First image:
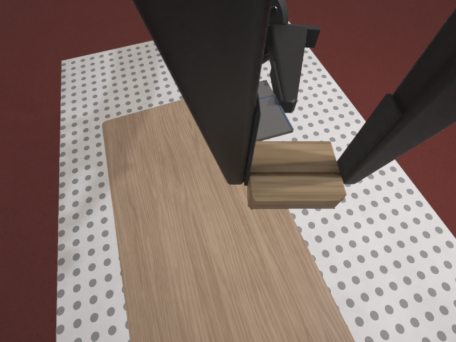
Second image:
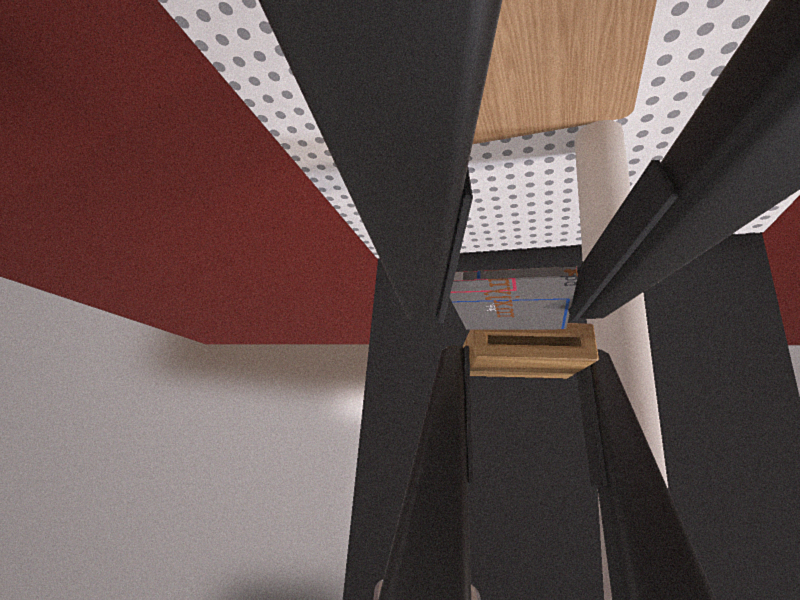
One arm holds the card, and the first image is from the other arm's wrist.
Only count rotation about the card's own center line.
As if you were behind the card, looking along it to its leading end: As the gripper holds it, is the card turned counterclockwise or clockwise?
Clockwise

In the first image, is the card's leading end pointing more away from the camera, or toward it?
Toward
